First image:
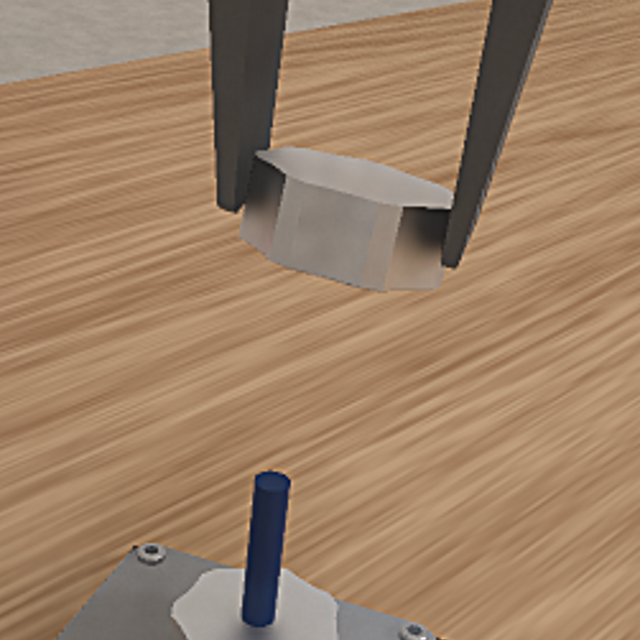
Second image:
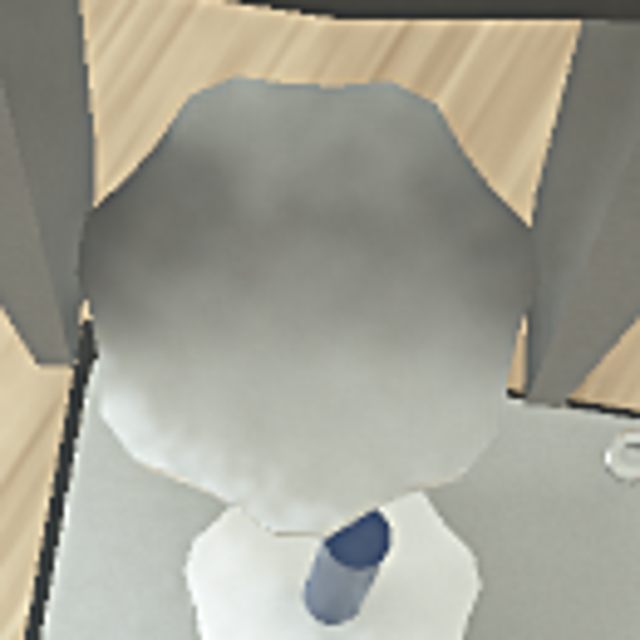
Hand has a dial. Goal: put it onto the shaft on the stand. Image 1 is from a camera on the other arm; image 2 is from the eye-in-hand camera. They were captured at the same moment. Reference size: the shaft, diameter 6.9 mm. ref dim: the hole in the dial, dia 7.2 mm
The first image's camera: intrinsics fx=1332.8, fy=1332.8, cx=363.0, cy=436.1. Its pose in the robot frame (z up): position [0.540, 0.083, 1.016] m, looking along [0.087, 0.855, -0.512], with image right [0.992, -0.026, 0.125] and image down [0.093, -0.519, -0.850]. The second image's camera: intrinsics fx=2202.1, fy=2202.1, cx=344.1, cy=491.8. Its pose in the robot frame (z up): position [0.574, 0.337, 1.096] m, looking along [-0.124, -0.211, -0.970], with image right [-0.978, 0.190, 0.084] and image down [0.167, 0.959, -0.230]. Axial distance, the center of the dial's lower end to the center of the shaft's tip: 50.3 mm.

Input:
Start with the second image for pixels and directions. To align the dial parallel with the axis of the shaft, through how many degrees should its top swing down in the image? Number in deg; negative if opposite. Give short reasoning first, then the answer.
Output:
Leading end at (309, 321)
10 mm back along its center line: (306, 304)
If it were straight, that would be at (318, 281)
The difference has a component of 22.5 px down in the image
At about 12.64 px/mm, that's 22.5 / 12.64 = 1.8 mm
Its top leans asin(1.8 / 10) = 10° that way, so its leading end points up in the image
Final answer: -10
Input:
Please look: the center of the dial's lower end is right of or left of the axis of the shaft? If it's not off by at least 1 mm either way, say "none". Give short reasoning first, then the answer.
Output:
Leading end at (309, 321), shaft at (358, 536)
Gap along the axis ≈ 50.3 mm
Pushed straight on, it lands at (275, 472)
Its miss has a component of 83.2 px left
Scale that way ≈ 9.8 px/mm
Offset = 83.2 / 9.8 = 8.5 mm
Final answer: left
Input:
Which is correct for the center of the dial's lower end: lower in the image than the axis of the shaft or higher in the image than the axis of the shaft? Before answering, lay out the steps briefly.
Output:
Leading end at (309, 321), shaft at (358, 536)
Gap along the axis ≈ 50.3 mm
Pushed straight on, it lands at (275, 472)
Its miss has a component of 62.4 px up in the image
Scale that way ≈ 9.57 px/mm
Offset = 62.4 / 9.57 = 6.5 mm
Final answer: higher
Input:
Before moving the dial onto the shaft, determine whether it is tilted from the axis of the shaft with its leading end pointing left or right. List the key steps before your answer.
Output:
Leading end at (309, 321)
10 mm back along its center line: (306, 304)
If it were straight, that would be at (318, 281)
The difference has a component of 10.9 px left
At about 13.25 px/mm, that's 10.9 / 13.25 = 0.8 mm
Its top leans asin(0.8 / 10) = 5° that way, so its leading end points right
Final answer: right
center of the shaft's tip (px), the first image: (272, 480)
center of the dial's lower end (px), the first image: (341, 257)
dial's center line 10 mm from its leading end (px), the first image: (355, 199)
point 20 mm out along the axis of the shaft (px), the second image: (377, 491)
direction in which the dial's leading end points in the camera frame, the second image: [0.00, 0.05, 1.00]
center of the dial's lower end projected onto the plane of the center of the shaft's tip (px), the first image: (309, 508)
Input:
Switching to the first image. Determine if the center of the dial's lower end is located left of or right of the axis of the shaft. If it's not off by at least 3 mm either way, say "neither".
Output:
right
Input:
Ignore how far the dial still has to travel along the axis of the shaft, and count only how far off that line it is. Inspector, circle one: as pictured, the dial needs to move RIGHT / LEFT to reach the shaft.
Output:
Left
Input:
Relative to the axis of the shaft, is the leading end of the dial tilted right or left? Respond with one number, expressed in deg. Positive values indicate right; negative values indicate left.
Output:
-6
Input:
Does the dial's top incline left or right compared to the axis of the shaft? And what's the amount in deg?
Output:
right, 6 degrees
